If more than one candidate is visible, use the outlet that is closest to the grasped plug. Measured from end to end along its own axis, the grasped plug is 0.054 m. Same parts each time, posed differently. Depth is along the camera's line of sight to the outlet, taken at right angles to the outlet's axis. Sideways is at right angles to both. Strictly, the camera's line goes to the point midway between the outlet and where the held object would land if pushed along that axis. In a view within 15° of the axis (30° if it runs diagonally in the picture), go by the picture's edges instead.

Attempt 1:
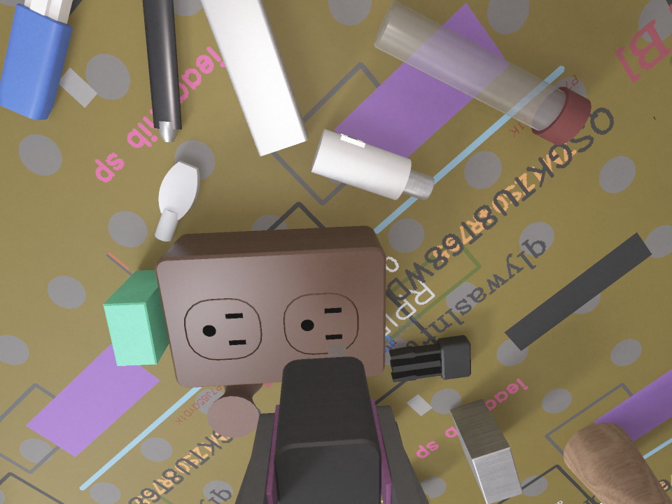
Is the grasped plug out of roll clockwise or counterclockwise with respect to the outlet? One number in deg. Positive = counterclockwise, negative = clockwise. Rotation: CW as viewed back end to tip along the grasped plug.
0
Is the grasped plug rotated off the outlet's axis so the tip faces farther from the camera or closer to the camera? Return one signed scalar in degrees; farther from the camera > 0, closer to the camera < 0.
0

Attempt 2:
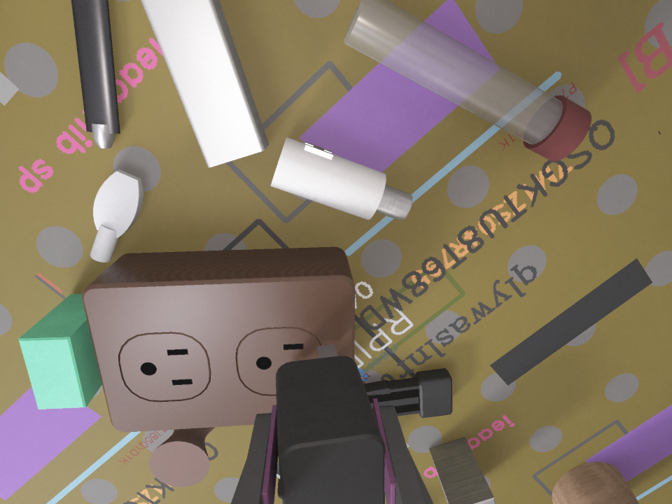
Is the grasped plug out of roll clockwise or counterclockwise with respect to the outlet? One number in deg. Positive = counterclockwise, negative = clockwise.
1
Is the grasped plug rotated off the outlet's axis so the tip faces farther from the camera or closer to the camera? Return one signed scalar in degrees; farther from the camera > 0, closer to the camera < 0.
1

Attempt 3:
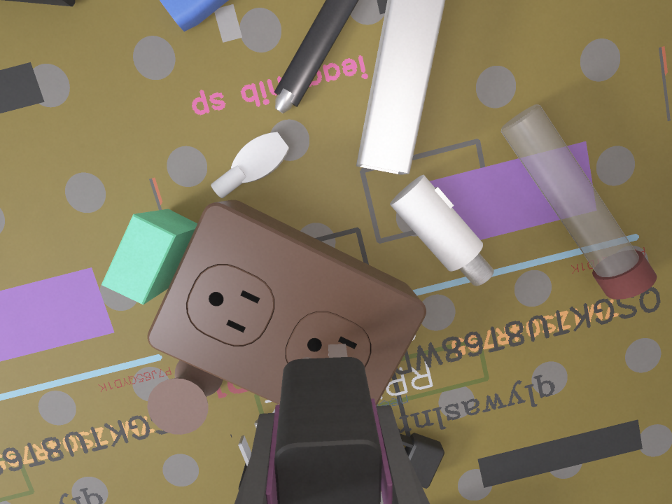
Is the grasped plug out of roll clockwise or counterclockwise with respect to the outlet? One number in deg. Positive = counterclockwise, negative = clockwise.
28
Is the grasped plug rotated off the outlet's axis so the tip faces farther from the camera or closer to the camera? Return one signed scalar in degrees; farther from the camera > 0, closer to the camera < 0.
-11

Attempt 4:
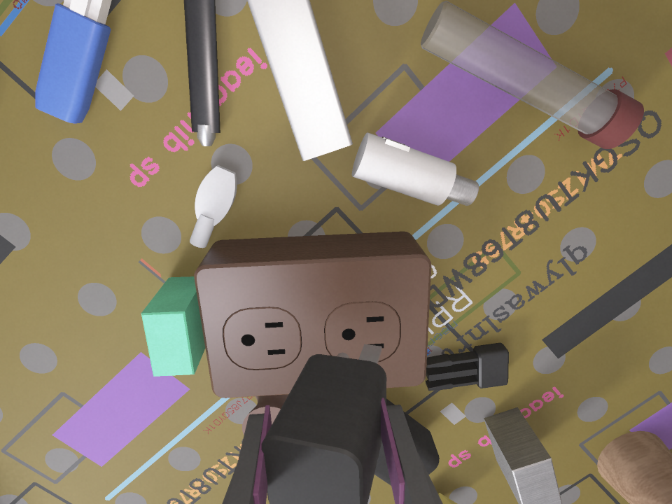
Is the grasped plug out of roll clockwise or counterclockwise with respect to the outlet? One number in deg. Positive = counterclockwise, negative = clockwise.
0

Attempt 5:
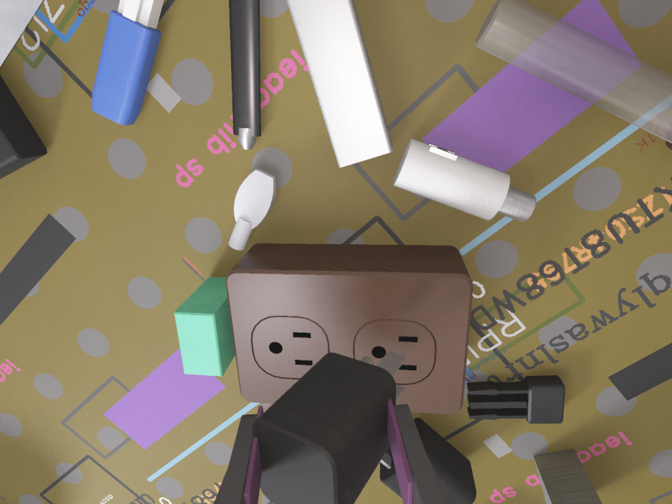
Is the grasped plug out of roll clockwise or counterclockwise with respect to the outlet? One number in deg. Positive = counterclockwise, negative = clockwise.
0
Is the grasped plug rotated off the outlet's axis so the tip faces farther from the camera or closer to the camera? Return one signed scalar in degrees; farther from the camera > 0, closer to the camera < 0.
0

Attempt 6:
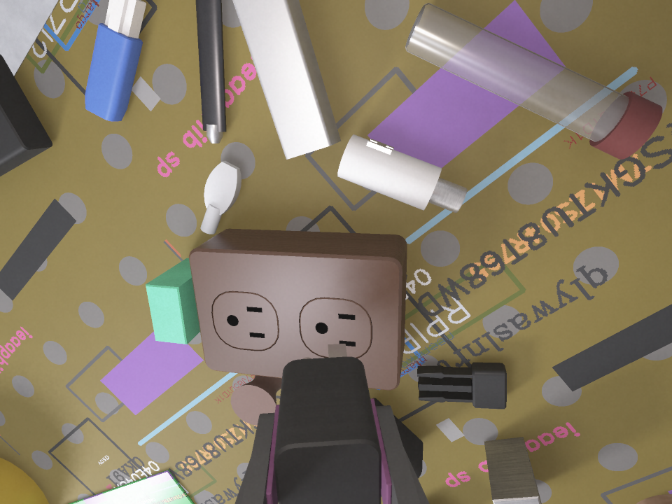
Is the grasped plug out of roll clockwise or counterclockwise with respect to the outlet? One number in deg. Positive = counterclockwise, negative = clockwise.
0

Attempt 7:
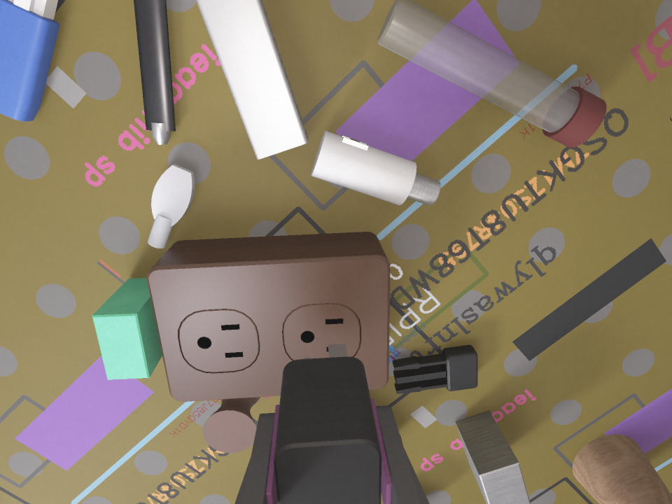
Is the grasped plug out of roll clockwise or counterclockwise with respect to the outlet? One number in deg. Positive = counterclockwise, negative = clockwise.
0
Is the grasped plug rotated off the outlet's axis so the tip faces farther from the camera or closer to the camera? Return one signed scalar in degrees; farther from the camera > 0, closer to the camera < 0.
0

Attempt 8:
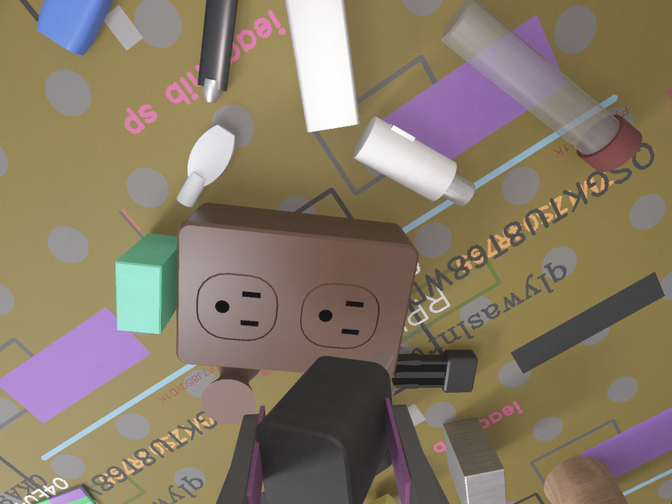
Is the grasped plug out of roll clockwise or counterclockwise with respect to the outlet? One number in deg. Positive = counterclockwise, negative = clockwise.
14
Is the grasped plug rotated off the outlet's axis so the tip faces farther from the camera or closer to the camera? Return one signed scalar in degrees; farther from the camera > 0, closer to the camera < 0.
8
